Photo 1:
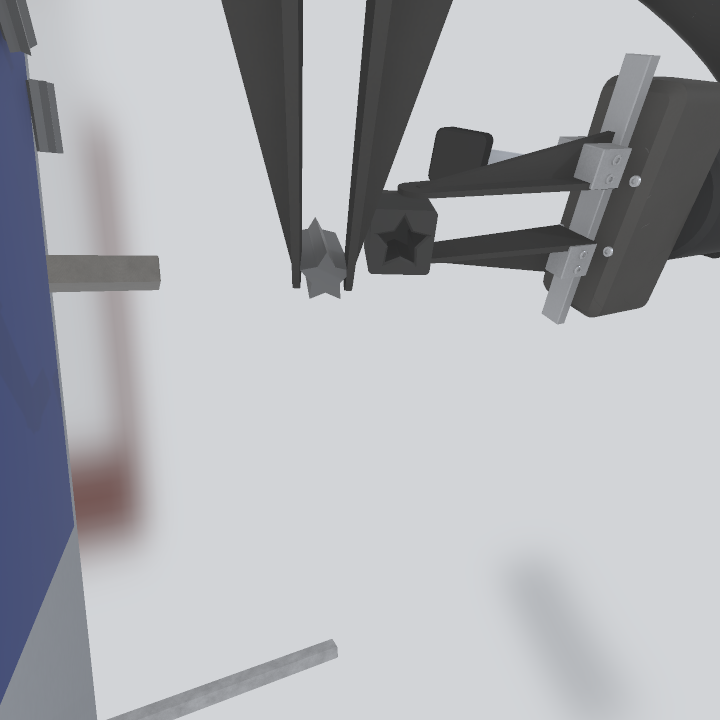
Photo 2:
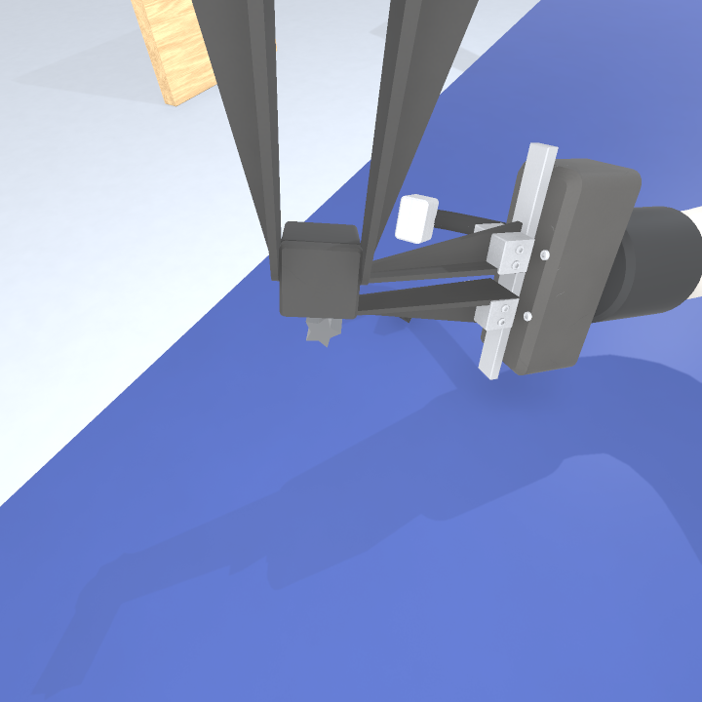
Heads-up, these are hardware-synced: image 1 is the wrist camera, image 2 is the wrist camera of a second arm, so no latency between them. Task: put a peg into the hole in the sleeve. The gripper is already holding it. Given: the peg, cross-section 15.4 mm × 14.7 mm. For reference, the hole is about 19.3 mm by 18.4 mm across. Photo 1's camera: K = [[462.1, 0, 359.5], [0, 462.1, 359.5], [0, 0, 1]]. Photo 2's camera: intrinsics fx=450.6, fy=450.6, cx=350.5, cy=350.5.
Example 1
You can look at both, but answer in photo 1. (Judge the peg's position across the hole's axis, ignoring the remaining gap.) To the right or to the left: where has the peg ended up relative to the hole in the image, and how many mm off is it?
To the left, 32.6 mm

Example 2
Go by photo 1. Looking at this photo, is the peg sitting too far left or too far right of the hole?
It's sitting too far left.
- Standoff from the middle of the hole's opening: 2.4 mm
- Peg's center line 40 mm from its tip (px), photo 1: (325, 276)

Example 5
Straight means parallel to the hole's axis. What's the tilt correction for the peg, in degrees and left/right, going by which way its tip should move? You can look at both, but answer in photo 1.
6° right

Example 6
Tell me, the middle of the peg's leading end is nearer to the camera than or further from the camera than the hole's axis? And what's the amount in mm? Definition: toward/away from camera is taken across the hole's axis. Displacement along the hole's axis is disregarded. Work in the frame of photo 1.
Nearer, 8.9 mm
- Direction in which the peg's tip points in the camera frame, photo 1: [-0.16, -0.51, 0.85]

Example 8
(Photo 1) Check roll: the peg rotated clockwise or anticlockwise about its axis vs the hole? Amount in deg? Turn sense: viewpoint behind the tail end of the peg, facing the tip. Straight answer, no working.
Clockwise, 2°
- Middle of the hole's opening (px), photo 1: (401, 243)
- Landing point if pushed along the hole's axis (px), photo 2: (321, 335)
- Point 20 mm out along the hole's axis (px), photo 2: (320, 239)
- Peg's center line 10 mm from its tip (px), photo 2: (323, 319)
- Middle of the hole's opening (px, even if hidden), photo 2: (320, 256)

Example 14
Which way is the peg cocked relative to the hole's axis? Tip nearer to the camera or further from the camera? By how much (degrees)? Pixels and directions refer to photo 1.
Further, 4°

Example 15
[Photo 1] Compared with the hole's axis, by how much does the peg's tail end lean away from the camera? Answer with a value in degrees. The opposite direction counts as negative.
-4
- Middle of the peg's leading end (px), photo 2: (321, 332)
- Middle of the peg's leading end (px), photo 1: (314, 238)
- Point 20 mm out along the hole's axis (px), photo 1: (409, 265)
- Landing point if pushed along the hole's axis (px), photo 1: (314, 236)
